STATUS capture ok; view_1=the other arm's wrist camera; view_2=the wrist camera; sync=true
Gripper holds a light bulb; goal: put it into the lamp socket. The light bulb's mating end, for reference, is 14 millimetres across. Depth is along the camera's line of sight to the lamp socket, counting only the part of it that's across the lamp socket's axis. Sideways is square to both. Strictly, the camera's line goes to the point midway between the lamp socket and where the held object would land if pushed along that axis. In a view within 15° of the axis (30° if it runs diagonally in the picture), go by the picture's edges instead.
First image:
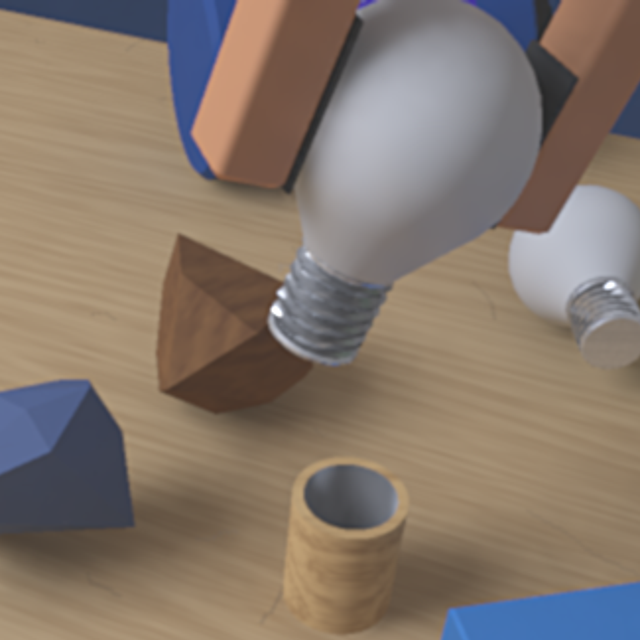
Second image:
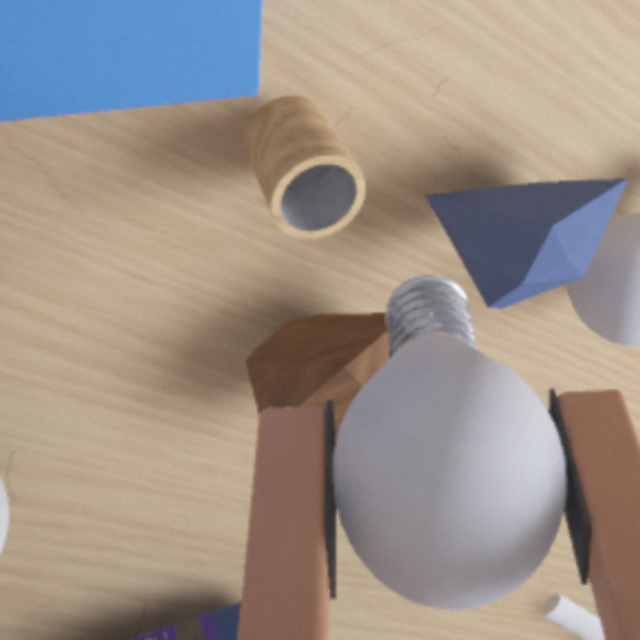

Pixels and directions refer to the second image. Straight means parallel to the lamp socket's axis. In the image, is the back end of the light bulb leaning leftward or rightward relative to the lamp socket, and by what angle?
Leftward, 16°
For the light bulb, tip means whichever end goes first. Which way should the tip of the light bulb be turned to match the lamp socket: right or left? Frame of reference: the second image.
Left
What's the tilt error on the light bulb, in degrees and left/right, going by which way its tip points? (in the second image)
16° right
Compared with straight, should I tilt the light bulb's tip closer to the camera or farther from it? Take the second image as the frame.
Closer to the camera.
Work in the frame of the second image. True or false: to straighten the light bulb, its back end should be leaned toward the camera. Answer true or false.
false
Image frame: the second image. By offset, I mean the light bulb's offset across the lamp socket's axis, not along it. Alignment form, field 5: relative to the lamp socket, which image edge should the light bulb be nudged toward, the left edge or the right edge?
Left edge
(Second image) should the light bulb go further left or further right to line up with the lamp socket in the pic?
further left
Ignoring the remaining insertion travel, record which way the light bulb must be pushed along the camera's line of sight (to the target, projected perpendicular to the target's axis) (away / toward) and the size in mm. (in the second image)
Toward, 5.1 mm
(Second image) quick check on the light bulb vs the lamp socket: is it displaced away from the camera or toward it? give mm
away from the camera, 5.1 mm
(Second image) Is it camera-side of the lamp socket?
No.
